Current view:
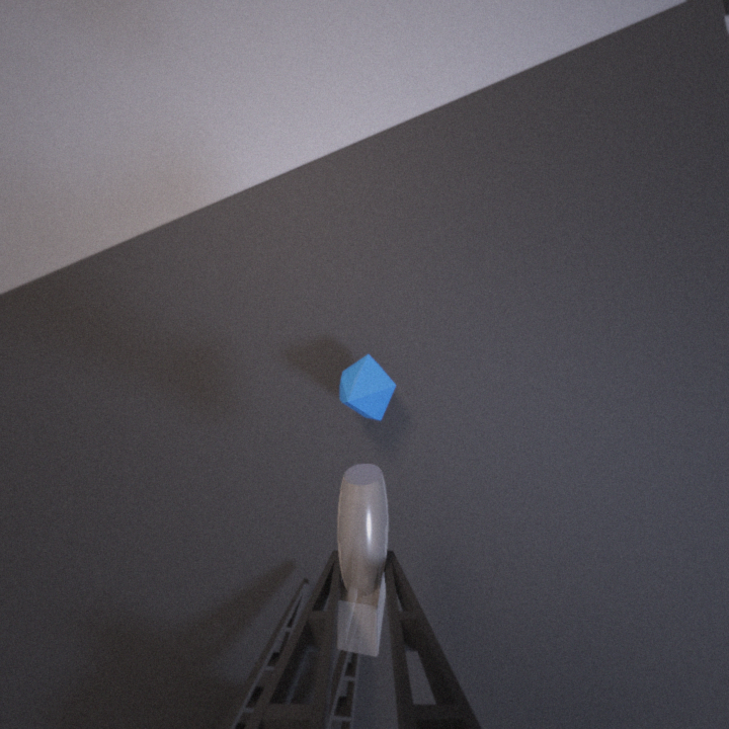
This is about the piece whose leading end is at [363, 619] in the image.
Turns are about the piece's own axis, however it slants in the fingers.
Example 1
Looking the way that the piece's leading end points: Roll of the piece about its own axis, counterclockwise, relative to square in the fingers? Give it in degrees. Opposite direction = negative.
-11
